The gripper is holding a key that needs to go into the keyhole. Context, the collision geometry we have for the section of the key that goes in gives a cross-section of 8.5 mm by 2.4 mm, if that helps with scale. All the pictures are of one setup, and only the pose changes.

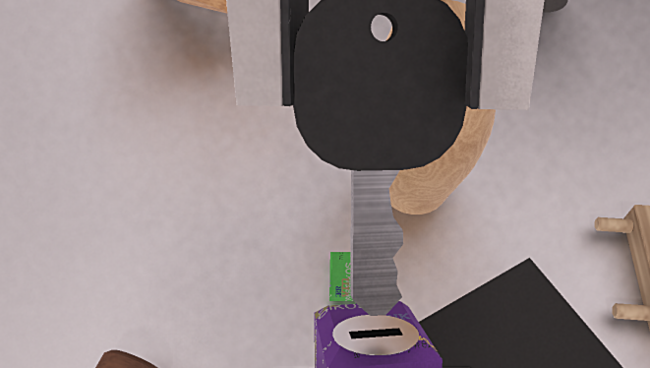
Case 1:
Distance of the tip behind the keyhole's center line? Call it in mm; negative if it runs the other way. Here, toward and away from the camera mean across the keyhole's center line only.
0.1

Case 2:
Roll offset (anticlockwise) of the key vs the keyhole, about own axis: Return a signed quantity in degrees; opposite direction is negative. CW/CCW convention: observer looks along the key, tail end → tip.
0

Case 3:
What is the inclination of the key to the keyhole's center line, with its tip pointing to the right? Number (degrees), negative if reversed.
0
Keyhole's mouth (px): (375, 333)

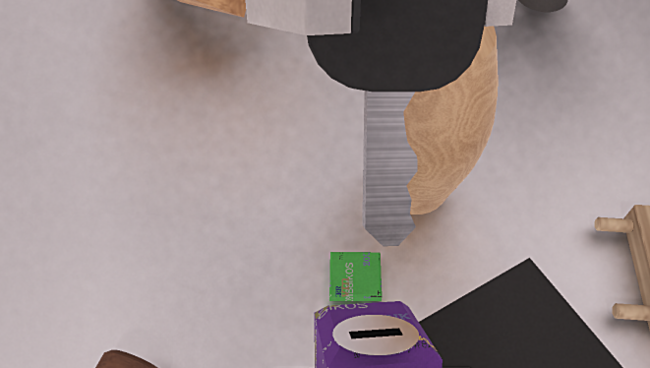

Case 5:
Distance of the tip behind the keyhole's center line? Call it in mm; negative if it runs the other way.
0.6

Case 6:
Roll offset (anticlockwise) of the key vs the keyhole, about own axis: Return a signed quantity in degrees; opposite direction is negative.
0

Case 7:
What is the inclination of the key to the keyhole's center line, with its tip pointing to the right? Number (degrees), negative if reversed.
0
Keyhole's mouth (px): (375, 333)

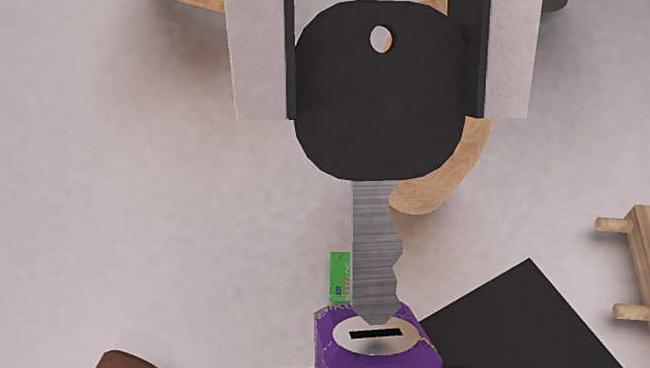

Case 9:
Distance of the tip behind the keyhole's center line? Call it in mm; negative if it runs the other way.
0.0

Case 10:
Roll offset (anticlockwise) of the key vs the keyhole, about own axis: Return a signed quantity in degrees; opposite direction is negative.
0

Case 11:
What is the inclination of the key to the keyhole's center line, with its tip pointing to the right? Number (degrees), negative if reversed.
0
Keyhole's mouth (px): (375, 333)

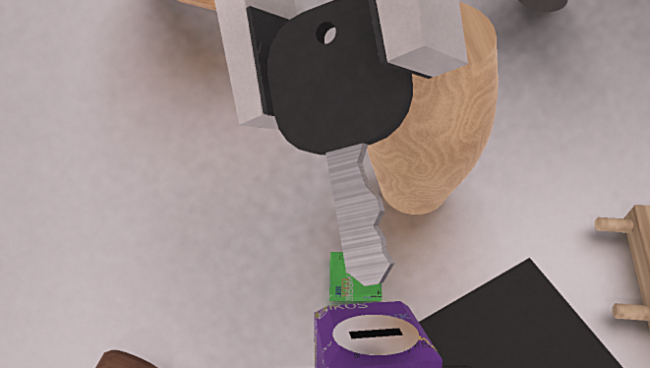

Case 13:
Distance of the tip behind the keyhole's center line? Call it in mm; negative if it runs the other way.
4.5

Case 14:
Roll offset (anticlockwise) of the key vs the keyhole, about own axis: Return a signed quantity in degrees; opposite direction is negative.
-32

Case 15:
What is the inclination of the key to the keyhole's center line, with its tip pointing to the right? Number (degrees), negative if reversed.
11
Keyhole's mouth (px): (375, 333)

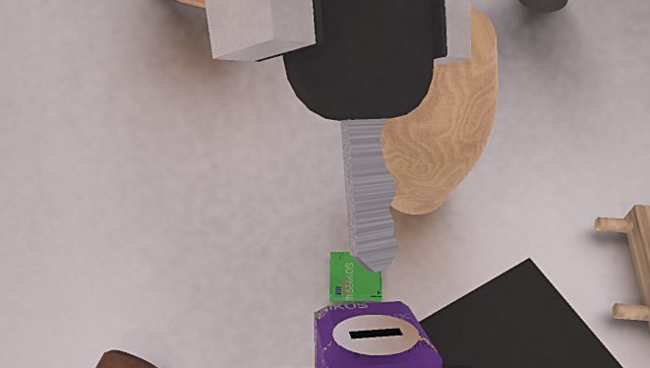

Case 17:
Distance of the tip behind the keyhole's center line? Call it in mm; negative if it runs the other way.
-0.1

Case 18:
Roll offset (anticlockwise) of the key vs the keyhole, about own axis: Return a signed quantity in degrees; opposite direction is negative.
24

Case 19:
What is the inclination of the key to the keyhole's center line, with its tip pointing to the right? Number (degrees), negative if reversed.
5
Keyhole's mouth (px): (375, 333)

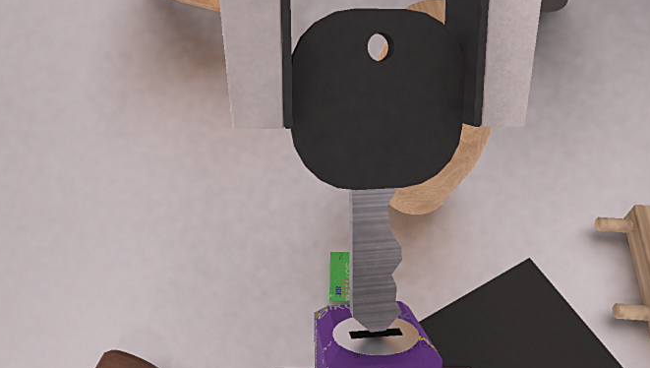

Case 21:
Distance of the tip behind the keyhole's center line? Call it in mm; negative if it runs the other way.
0.0

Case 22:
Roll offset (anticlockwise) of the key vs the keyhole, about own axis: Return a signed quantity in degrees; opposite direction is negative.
2

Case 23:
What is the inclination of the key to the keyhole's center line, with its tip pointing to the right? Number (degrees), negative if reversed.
1
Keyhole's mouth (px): (375, 333)

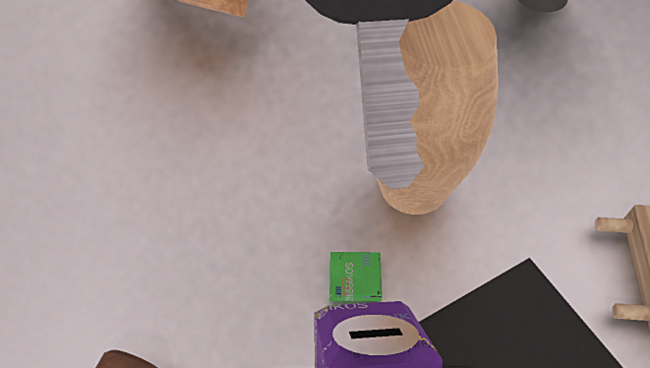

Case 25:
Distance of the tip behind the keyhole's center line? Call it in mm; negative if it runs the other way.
-2.4

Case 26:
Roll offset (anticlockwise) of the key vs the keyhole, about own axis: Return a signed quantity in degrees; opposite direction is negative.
0

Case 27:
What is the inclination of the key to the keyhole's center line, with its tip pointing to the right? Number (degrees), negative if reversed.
5
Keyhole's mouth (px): (375, 333)

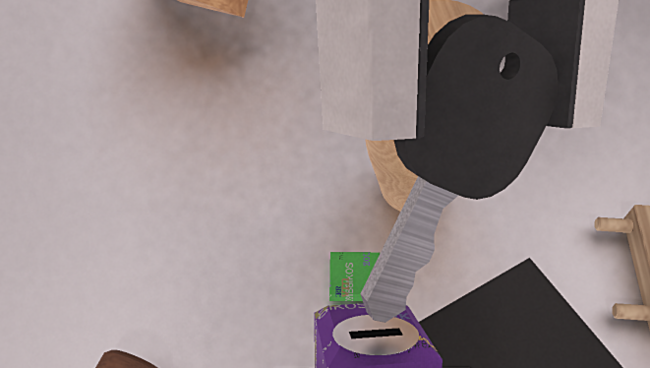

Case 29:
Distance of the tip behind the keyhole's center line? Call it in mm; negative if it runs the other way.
0.0

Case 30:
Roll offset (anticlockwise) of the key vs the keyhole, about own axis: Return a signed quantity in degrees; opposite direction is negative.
19

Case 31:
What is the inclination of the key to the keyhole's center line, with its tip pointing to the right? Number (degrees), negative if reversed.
-24
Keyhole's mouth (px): (375, 333)
